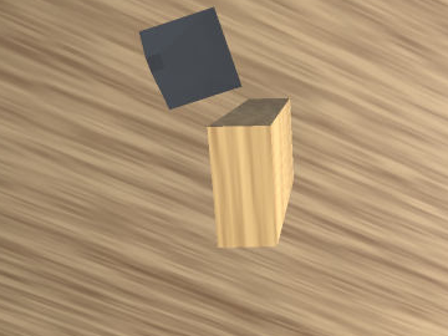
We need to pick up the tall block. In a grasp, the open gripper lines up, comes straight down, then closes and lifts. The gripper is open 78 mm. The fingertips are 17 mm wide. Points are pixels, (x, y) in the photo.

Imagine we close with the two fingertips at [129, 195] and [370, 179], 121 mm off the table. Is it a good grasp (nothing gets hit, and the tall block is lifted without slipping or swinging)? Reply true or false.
false
